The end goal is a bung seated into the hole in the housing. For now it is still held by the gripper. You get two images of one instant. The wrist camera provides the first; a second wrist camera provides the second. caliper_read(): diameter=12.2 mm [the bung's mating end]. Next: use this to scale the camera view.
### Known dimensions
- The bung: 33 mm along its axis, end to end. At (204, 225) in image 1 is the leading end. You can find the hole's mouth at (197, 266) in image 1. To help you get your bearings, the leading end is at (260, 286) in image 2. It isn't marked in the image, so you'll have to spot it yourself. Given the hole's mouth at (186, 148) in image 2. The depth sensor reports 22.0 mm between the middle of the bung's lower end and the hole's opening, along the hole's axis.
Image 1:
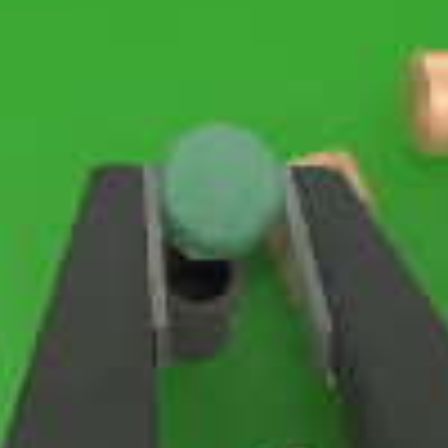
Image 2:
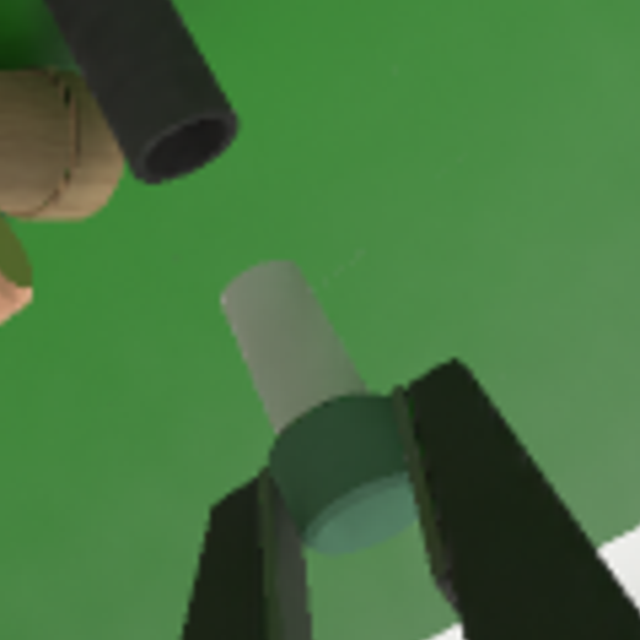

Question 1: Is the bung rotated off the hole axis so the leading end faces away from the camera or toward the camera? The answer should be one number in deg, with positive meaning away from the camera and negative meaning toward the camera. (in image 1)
8
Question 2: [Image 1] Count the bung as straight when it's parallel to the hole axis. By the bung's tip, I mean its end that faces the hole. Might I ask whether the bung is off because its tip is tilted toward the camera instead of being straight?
No
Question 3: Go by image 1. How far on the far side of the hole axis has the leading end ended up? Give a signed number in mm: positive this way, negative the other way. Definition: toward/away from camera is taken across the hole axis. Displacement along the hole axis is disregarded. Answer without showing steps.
0.0
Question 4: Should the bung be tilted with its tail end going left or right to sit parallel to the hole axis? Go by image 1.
Left
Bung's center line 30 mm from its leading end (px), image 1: (219, 187)
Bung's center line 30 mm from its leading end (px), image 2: (362, 495)
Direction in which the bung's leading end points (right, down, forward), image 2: [-0.33, -0.72, 0.61]
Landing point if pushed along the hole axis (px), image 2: (186, 147)
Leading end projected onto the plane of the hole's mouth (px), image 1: (197, 267)
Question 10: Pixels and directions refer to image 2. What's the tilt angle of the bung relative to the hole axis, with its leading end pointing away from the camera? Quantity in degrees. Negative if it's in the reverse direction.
8
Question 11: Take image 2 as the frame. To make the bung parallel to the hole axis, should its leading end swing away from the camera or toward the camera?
Toward
